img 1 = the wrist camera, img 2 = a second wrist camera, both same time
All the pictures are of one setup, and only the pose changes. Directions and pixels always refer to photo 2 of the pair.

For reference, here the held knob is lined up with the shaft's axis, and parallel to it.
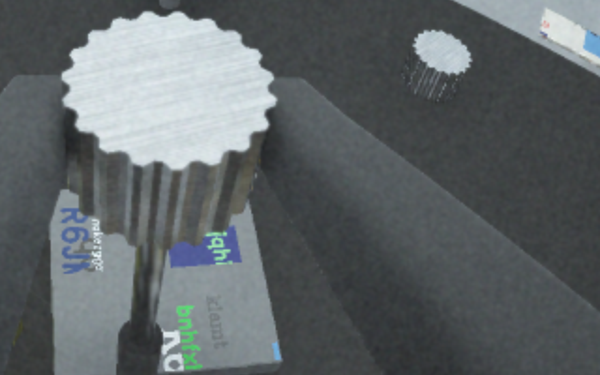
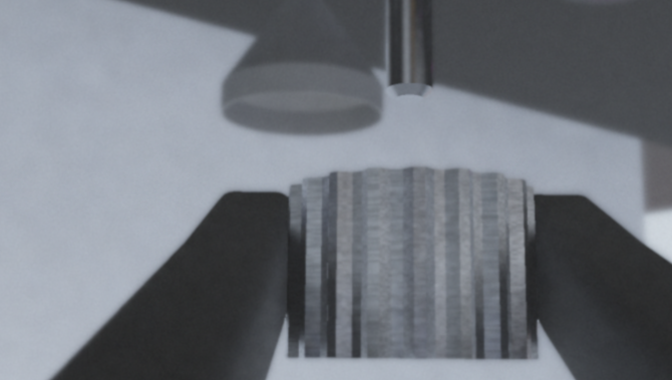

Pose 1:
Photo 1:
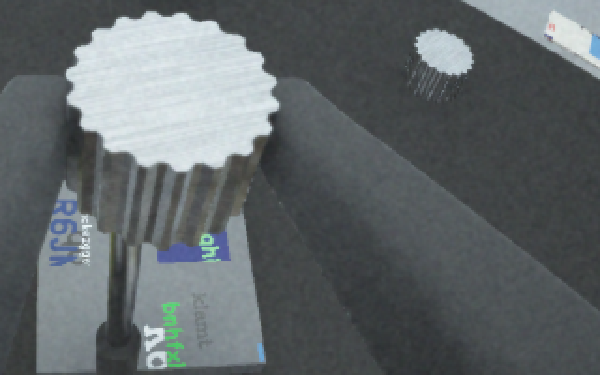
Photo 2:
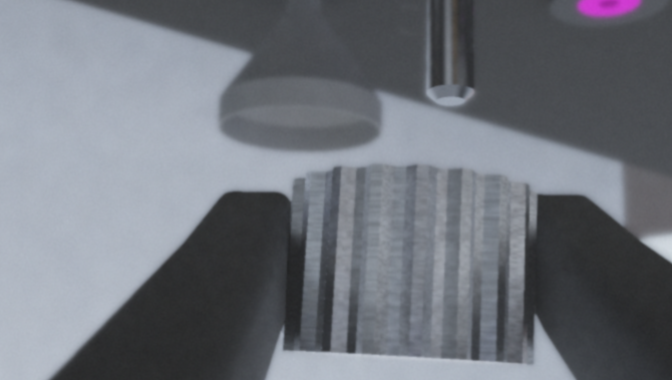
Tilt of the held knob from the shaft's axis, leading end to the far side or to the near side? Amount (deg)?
near side, 1 degree
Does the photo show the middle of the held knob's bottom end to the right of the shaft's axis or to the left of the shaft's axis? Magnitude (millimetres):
left, 4 mm
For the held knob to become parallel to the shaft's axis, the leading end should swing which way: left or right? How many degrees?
left, 2 degrees
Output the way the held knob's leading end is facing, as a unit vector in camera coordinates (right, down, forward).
[0.06, -0.98, 0.18]

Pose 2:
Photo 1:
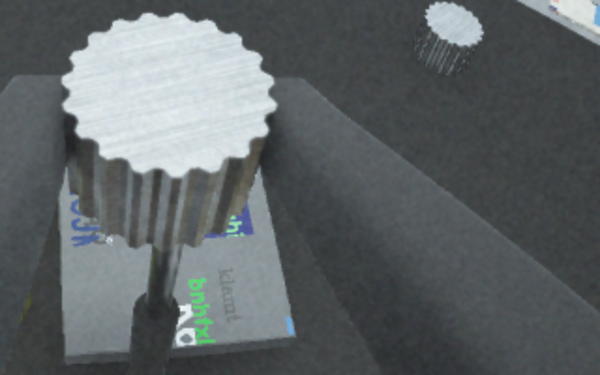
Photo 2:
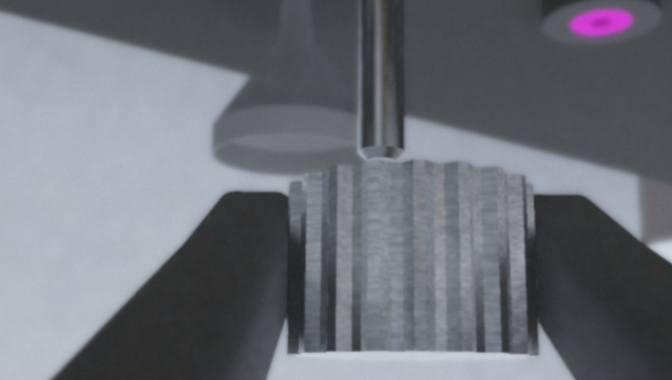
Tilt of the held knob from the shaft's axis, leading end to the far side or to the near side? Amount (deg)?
0 degrees
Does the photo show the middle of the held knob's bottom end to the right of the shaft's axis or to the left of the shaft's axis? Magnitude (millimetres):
right, 3 mm
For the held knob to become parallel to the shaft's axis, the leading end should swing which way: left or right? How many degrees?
0 degrees
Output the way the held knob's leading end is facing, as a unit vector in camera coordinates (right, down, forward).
[0.01, -0.98, 0.21]

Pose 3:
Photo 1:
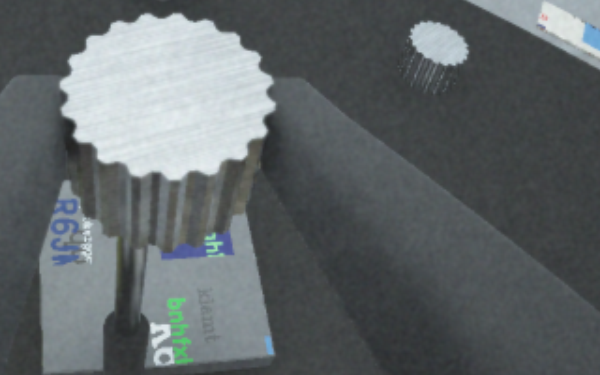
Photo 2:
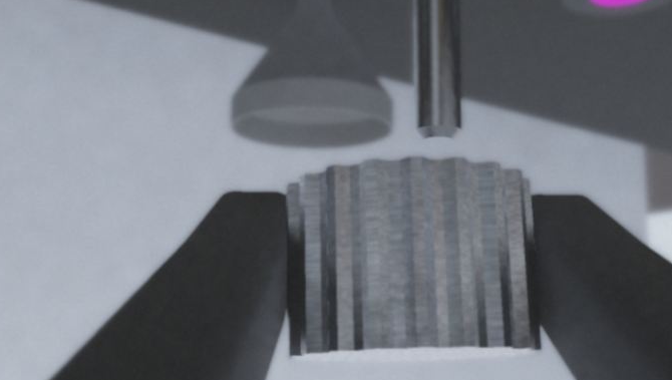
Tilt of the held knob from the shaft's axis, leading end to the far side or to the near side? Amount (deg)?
far side, 3 degrees
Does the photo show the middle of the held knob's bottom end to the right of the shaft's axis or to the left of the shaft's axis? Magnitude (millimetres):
left, 4 mm
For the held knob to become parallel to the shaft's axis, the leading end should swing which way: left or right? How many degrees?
right, 2 degrees
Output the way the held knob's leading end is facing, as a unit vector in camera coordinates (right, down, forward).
[-0.02, -0.97, 0.22]

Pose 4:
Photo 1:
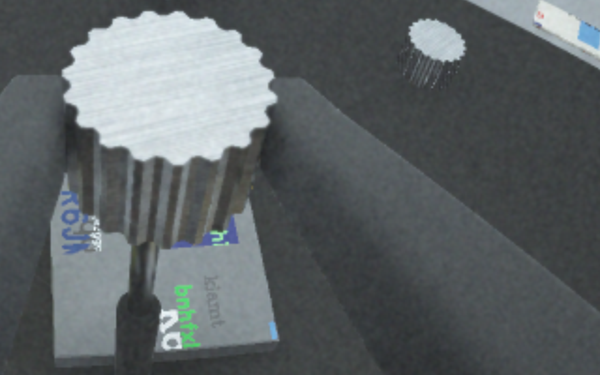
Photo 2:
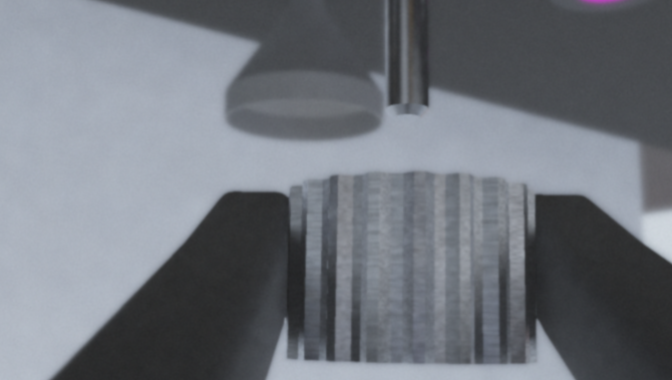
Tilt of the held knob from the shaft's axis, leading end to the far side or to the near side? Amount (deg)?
near side, 1 degree
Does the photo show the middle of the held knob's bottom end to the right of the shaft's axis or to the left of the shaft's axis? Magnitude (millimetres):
0 mm
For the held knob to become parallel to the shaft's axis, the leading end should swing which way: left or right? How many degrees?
left, 1 degree
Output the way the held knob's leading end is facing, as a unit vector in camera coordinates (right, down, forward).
[0.02, -0.99, 0.15]
